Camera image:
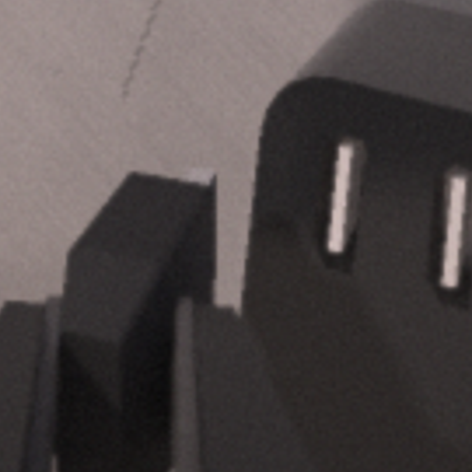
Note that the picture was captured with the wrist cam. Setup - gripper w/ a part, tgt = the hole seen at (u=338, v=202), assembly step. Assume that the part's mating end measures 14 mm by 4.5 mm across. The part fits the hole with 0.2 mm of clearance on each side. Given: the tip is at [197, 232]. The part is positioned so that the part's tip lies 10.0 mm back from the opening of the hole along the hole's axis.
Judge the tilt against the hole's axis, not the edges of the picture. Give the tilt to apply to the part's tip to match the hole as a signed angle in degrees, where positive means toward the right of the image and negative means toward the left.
+2°
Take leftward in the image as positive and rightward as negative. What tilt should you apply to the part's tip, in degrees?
-2°
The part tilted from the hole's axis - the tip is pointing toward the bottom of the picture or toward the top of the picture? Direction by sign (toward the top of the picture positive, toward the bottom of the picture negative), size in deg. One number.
+5
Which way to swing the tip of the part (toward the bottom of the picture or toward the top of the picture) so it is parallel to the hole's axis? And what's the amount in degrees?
5° down
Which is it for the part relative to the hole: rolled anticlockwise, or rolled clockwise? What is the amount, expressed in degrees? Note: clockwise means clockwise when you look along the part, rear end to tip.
5° anticlockwise
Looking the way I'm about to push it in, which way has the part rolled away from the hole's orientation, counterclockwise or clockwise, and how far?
Counterclockwise, 5°.
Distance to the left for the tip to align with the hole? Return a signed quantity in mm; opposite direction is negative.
-13.3
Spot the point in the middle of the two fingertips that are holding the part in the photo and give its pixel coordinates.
[117, 359]
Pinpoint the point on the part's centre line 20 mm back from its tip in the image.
[131, 340]
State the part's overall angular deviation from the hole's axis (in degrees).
5
